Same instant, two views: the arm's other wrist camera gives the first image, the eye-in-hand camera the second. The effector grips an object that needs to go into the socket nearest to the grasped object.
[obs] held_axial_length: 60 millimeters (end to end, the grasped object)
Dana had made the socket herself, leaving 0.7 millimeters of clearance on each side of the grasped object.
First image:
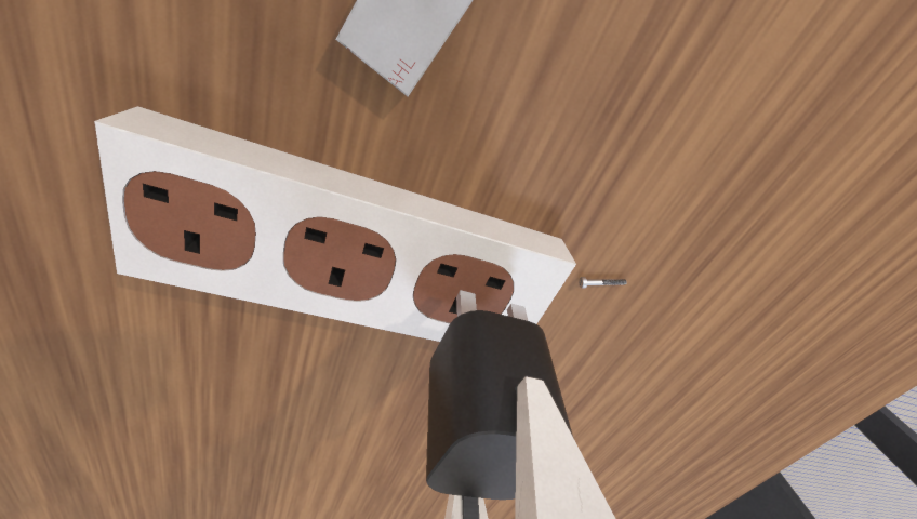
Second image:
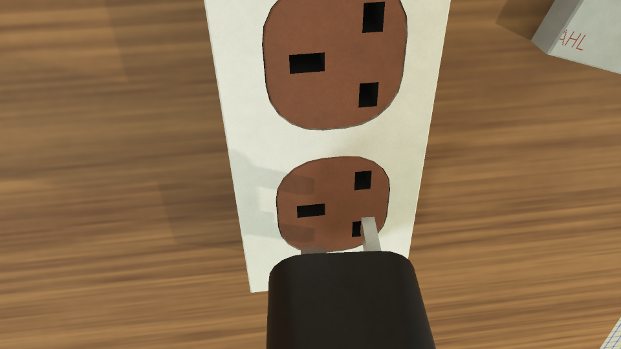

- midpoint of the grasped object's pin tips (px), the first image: (481, 316)
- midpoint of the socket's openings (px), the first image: (463, 293)
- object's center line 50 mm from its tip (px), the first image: (495, 435)
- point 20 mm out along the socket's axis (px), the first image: (467, 326)
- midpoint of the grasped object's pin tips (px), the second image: (336, 248)
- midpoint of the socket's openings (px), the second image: (333, 208)
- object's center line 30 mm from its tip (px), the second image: (344, 329)
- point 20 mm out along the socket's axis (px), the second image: (343, 253)
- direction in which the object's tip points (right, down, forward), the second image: [-0.03, -0.62, 0.78]
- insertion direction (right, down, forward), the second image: [-0.12, -0.62, 0.77]
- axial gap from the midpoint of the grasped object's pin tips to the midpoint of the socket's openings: 1.13 cm
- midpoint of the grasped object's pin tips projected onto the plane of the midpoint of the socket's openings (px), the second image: (330, 224)
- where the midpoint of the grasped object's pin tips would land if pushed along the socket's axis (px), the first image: (478, 298)

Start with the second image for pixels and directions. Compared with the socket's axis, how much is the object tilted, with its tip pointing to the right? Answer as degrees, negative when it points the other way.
5

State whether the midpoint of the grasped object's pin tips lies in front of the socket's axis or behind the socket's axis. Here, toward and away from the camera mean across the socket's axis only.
behind

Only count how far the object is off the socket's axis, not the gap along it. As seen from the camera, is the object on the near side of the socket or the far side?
far

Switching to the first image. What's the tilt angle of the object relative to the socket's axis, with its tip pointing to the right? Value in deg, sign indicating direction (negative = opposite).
3
